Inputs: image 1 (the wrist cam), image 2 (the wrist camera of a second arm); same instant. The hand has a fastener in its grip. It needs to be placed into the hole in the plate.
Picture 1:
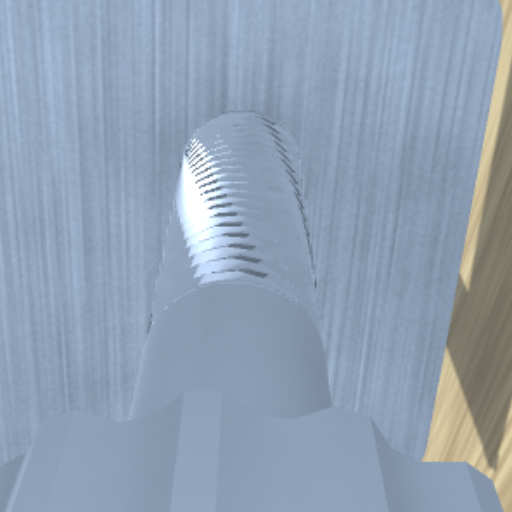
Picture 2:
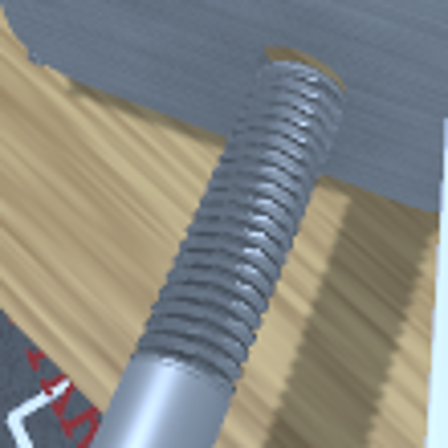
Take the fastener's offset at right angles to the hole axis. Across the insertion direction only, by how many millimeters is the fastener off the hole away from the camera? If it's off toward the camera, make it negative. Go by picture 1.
-1.3 mm
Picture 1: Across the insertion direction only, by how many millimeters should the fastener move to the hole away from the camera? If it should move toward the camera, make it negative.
+1.3 mm
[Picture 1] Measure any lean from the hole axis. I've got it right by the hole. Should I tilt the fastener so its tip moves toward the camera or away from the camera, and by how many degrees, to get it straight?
Tip toward the camera, 5°
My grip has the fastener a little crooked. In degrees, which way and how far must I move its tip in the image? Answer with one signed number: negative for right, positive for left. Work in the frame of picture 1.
2°
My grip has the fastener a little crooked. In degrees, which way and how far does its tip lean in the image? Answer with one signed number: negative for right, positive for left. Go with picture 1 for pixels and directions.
-2°
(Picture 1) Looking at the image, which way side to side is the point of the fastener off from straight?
Right
